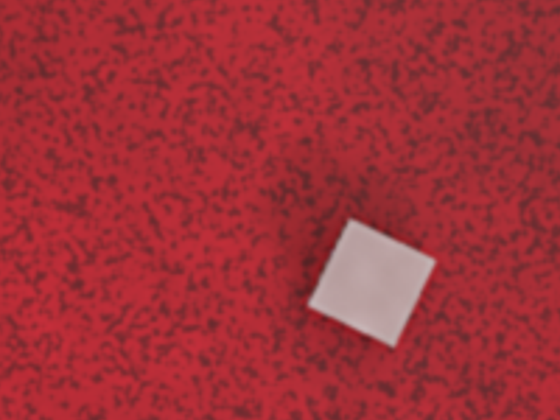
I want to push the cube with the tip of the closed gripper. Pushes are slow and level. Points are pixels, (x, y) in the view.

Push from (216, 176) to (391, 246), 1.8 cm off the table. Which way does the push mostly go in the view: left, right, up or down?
right

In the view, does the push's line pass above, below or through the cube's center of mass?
Above it

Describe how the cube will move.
It slides, and turns clockwise by about 50° (seen from above).
